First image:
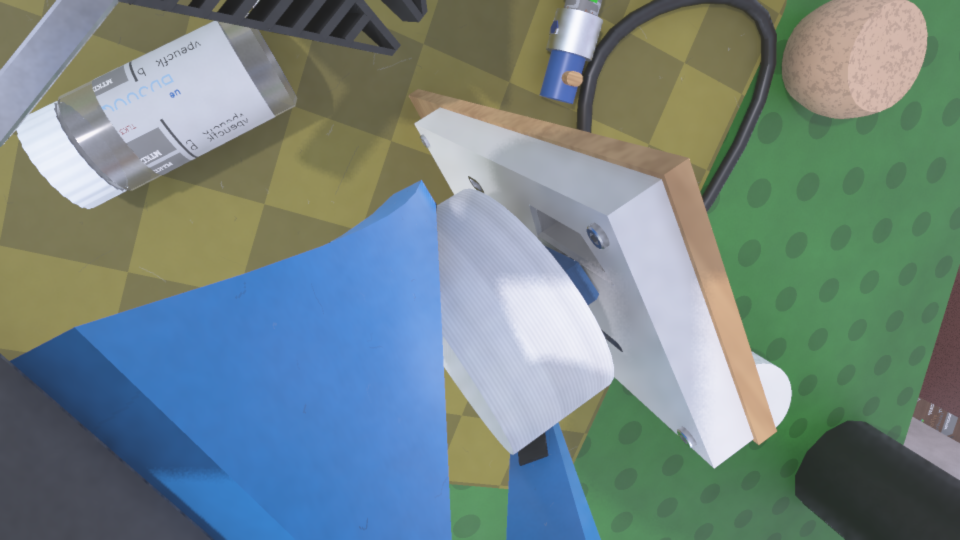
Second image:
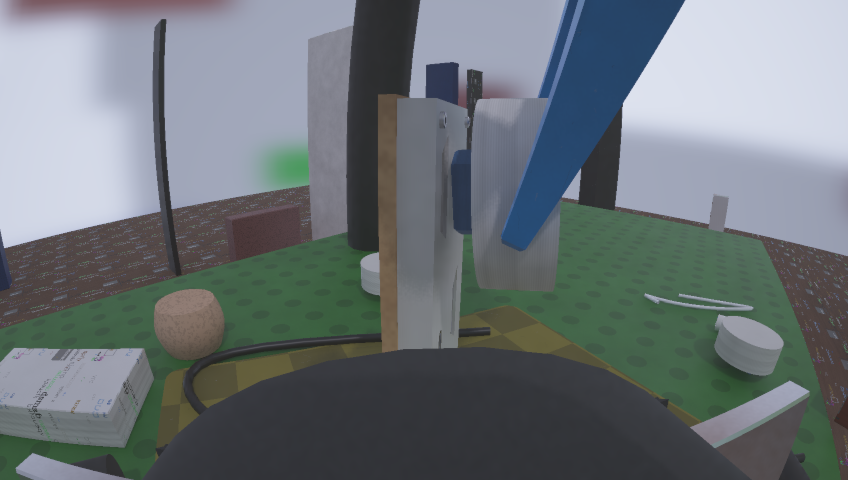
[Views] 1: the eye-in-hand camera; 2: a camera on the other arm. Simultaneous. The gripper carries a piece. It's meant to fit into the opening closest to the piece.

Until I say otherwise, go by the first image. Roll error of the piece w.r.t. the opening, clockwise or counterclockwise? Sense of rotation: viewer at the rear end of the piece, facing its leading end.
counterclockwise

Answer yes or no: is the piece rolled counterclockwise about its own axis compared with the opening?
yes
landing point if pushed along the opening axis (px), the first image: [567, 257]

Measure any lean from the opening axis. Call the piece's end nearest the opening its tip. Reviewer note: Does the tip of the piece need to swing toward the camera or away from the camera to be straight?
The tip needs to swing 5° toward the camera.

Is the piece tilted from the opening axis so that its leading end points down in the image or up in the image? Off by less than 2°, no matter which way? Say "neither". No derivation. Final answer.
neither

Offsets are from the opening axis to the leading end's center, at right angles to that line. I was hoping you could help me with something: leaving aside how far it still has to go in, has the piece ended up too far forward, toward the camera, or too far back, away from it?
back

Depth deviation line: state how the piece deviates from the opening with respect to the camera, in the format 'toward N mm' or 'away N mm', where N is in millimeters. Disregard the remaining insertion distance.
away 5 mm
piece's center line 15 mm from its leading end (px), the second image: [503, 195]
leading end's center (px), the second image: [454, 195]
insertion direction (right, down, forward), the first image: [0.83, -0.55, 0.11]
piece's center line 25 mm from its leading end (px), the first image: [460, 328]
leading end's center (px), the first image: [559, 262]
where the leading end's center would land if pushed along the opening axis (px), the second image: [447, 194]
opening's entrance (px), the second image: [444, 190]
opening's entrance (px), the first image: [562, 238]

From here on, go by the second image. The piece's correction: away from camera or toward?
Toward the camera.

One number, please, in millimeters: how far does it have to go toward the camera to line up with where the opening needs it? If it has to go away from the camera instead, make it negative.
+6 mm

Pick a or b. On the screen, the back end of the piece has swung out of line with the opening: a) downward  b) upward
b

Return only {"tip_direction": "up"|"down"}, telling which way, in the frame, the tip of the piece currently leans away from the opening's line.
{"tip_direction": "down"}
